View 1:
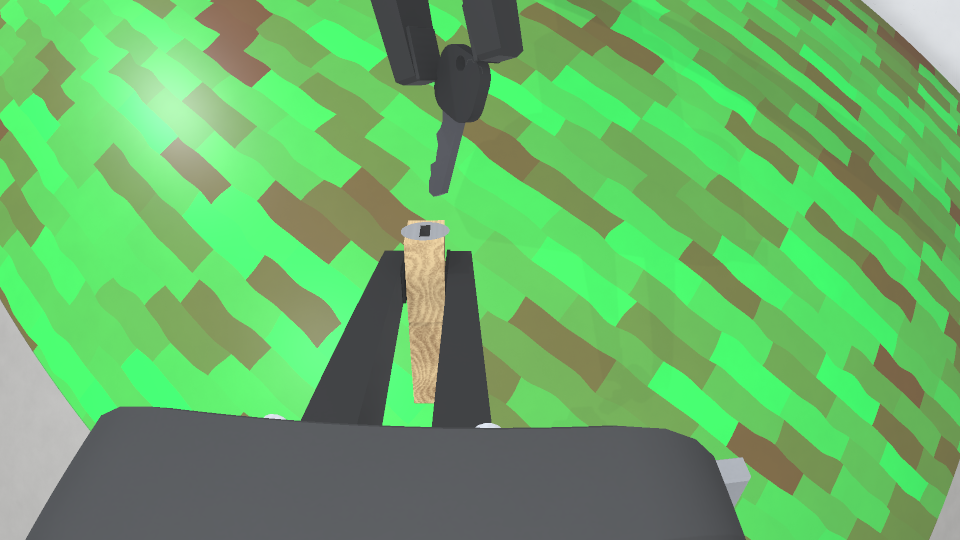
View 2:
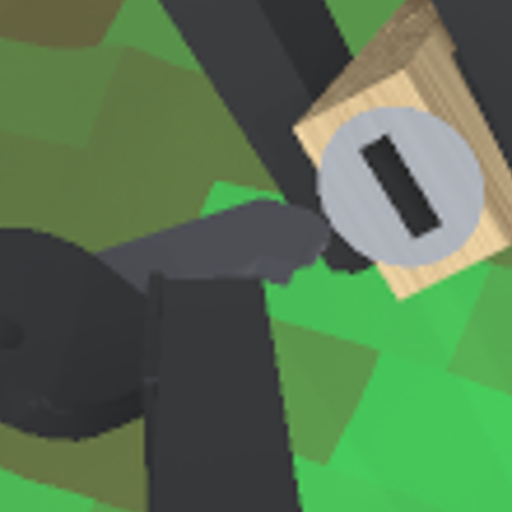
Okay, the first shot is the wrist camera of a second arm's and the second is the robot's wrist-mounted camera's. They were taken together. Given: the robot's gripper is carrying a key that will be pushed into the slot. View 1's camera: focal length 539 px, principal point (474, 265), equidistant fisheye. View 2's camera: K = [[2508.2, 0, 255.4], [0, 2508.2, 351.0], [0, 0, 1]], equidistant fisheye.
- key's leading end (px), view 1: (434, 193)
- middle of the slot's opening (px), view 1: (425, 230)
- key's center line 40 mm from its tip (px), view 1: (466, 62)
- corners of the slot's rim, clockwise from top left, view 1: (420, 225), (430, 225), (429, 236), (419, 236)
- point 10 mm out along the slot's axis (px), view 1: (424, 198)
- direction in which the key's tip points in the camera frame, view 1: [-0.23, 0.74, 0.63]
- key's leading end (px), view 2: (317, 230)
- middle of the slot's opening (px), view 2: (400, 187)
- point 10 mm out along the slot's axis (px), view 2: (371, 228)
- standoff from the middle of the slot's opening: 12.2 mm
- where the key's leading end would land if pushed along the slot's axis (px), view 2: (355, 179)
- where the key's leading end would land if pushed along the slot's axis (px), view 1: (435, 233)
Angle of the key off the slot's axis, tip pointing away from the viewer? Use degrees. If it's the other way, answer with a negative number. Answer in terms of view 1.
16
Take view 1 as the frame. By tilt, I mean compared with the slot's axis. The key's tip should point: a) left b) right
b
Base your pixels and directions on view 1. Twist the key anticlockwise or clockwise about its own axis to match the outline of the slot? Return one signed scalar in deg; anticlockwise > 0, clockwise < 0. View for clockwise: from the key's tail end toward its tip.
-34
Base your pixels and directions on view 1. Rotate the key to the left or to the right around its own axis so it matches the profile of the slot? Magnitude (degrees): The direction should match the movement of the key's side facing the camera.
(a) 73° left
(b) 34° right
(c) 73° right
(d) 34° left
d
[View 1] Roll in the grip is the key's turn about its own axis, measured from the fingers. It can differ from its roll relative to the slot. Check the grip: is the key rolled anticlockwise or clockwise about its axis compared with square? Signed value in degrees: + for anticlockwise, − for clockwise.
-27
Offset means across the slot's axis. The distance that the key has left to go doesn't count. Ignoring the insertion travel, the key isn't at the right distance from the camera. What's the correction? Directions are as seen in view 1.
Move it farther from the camera.
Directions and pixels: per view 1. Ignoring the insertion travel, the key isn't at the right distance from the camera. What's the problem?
It's too close to the camera.
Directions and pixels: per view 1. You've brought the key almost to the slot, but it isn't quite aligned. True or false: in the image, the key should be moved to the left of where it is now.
True
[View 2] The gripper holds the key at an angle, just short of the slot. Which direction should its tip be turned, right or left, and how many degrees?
Left, 19 degrees
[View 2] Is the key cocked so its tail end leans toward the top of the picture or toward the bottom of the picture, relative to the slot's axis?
up
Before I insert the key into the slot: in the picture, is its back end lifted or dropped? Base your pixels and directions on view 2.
Lifted
